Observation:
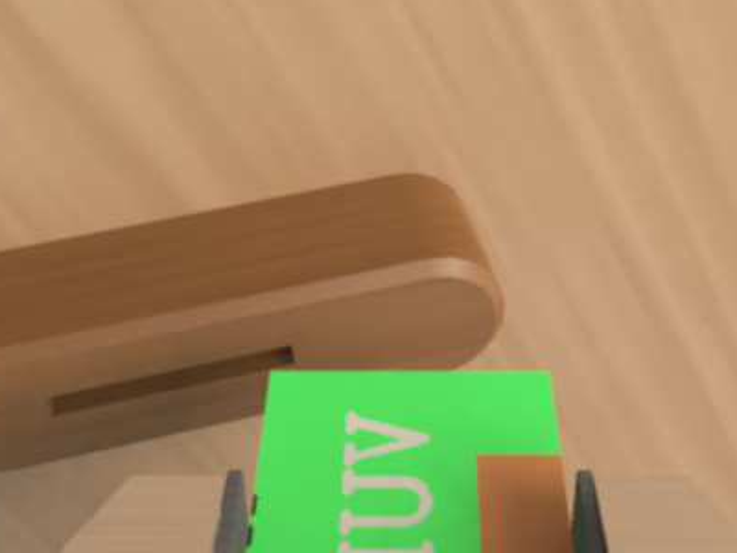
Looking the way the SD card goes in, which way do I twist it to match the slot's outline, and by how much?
Counterclockwise, 4°
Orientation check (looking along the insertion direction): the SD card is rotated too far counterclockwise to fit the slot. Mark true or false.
False
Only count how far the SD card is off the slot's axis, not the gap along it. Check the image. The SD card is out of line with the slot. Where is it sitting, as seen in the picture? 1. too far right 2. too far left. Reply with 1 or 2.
1
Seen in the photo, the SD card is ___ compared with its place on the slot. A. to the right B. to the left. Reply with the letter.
A
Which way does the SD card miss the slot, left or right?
right
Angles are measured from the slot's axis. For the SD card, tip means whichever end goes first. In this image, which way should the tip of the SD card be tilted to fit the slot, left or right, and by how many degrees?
Left, 13 degrees
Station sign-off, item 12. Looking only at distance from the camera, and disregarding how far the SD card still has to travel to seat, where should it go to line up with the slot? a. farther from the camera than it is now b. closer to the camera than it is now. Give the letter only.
a
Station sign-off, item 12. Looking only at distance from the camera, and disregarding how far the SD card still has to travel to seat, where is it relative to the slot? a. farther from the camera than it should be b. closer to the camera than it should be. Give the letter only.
b
